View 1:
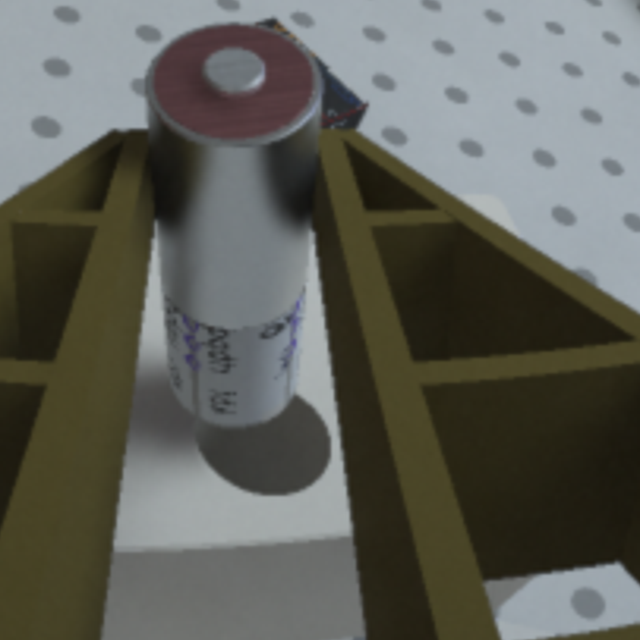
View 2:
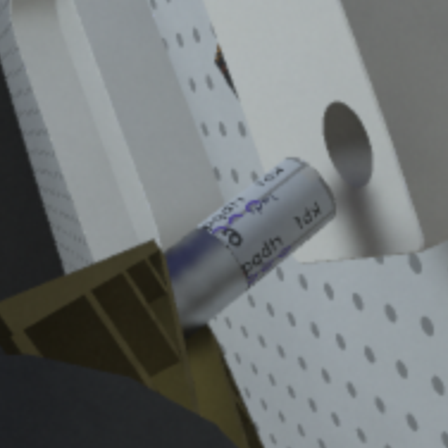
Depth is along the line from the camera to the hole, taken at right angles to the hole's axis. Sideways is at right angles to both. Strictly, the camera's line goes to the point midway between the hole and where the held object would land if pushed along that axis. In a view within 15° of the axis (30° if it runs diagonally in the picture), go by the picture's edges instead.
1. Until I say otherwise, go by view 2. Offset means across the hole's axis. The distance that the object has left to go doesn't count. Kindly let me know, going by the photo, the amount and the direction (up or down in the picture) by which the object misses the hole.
Down, 5.3 mm
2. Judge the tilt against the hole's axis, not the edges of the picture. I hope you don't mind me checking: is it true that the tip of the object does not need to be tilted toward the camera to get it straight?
No
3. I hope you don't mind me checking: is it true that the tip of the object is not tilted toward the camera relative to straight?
Yes
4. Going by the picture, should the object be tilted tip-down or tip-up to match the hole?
tip-down
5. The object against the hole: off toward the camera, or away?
away
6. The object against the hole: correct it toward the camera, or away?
toward the camera
